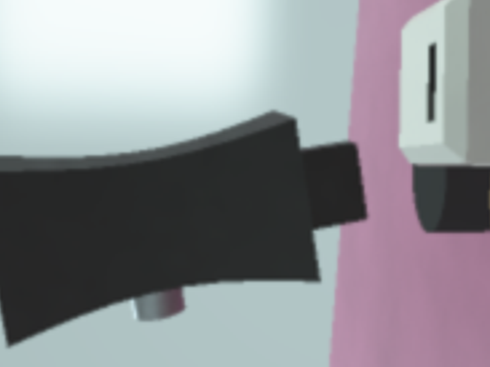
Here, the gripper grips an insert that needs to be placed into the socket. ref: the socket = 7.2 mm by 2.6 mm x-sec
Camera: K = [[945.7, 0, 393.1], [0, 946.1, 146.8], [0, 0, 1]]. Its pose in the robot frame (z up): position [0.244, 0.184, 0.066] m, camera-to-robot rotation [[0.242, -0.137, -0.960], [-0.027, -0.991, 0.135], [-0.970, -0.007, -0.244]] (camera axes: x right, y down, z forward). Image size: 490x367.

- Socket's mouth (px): (431,82)
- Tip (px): (359,179)
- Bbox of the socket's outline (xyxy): [426, 41, 436, 122]
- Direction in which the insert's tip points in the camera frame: [0.95, -0.17, 0.25]
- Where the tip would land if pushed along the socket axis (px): (435,180)
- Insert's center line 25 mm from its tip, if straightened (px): (56,173)

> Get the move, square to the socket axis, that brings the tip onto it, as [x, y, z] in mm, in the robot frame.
[-0.6, 9.0, -0.2]

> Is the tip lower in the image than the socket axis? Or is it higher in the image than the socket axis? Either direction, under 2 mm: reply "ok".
Lower

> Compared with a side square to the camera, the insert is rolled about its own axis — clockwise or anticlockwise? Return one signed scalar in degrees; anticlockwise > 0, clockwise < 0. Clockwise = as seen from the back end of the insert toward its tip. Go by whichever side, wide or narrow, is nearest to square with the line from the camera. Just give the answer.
-9

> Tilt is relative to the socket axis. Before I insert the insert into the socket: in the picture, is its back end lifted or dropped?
Dropped

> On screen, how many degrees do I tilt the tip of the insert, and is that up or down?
11°, down

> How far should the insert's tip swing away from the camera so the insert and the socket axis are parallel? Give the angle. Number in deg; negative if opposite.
-1

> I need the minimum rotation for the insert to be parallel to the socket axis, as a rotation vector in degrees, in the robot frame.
[-11, 1, 0]
